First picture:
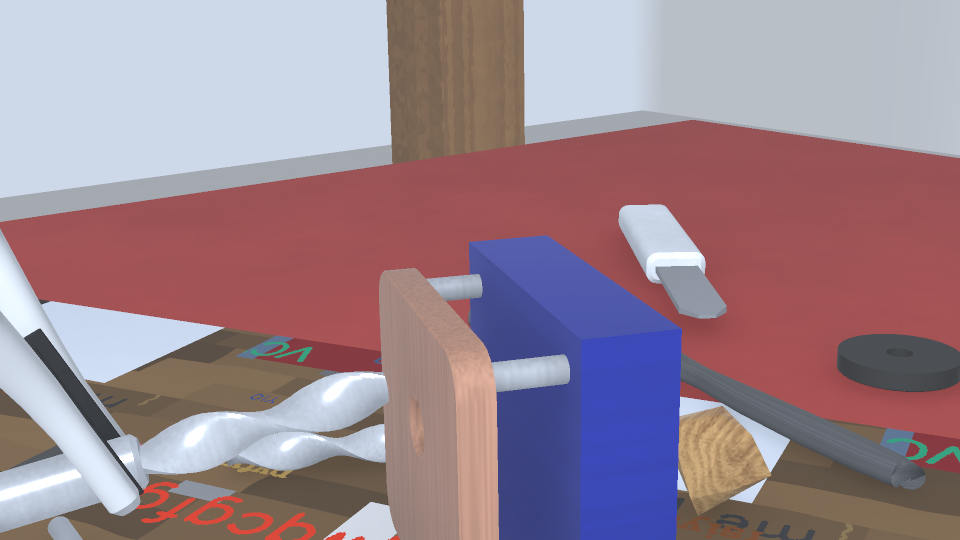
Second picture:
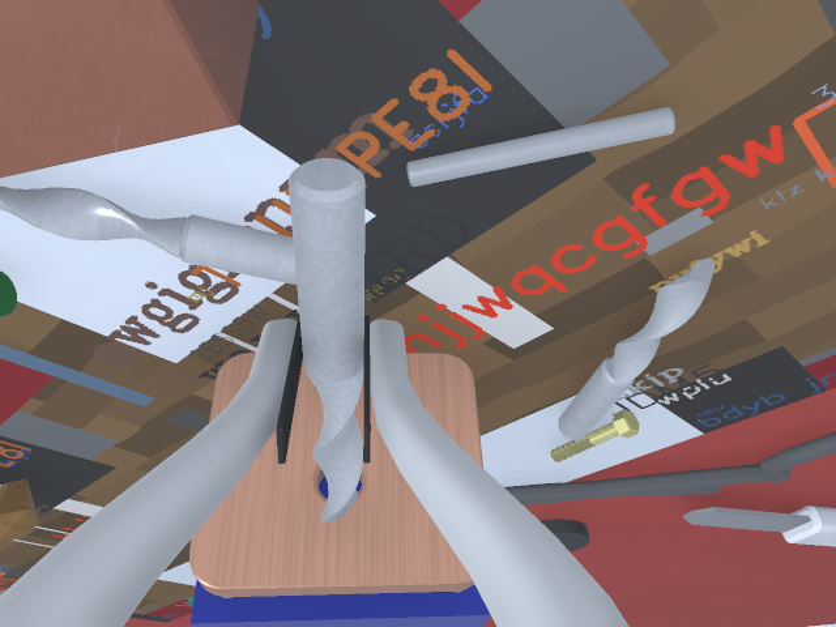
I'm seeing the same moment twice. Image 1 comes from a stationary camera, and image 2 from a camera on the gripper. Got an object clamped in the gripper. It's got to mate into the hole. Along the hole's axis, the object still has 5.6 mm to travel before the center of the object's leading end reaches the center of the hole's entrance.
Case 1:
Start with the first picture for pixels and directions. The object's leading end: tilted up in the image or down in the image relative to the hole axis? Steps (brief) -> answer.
Leading end at [385, 387]
50 mm back along its center line: [115, 468]
If it were straight, that would be at [105, 419]
The difference has a component of 49.2 px down in the image
At about 5.7 px/mm, that's 49.2 / 5.7 = 8.6 mm
Its tail end leans asin(8.6 / 50) = 10° that way, so its leading end points up in the image
Answer: up

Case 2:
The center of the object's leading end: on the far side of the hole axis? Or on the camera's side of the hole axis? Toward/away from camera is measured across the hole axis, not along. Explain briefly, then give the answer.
The first picture: leading end at [385, 387], hole at [416, 426]
The second picture: leading end at [339, 505], hole at [339, 478]
Let g be the gap along the axis, d the offset away from the first picture's camera, and s the offset downward in the first picture
s ≈ -7.9 mm
In the first picture it looks 4.9 mm out along the axis: 0.98 g + 0.19 d = 4.9
In the second picture it looks -0.3 mm across the axis (right is positive): 0.95 d - 0.3 s = -0.3
Solving: g = 5.5 mm, d = -2.8 mm
Answer: camera's side

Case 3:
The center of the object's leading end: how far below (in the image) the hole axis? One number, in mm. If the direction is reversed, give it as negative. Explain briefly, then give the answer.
Leading end at [385, 387], hole at [416, 426]
Gap along the axis ≈ 5.6 mm
Pushed straight in, it lands at [414, 383]
Its miss has a component of 42.5 px up in the image
Scale that way ≈ 5.35 px/mm
Offset = 42.5 / 5.35 = 7.9 mm
Answer: -7.9

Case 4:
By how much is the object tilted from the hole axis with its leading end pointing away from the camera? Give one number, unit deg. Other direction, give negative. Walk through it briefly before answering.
If it were straight, the object would be seen about 80° from end-on
It's seen about 84° from end-on
Its tail end leans 84 - 80 = 4° away from the camera, so its leading end points towards the camera
Answer: -4
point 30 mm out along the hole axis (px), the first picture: [256, 446]
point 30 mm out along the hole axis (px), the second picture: [336, 417]
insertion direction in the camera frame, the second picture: [-0.07, 0.59, 0.81]
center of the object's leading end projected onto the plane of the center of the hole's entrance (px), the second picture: [340, 514]
